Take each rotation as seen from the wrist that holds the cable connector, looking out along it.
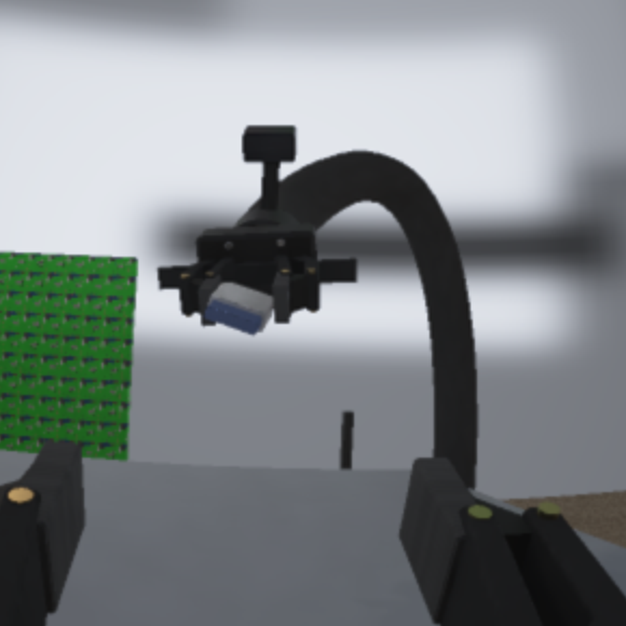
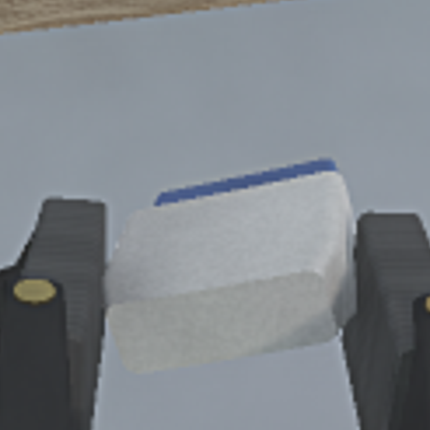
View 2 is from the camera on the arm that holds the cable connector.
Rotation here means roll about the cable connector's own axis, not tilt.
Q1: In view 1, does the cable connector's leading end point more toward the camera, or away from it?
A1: toward
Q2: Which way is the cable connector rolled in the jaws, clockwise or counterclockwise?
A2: counterclockwise
